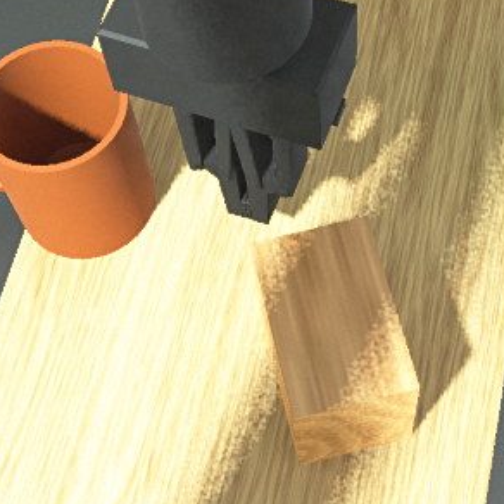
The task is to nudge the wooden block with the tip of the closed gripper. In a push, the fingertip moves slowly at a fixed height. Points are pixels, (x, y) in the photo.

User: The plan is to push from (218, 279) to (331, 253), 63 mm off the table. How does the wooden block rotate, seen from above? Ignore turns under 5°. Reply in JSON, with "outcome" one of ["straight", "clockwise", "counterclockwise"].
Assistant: {"outcome": "clockwise"}
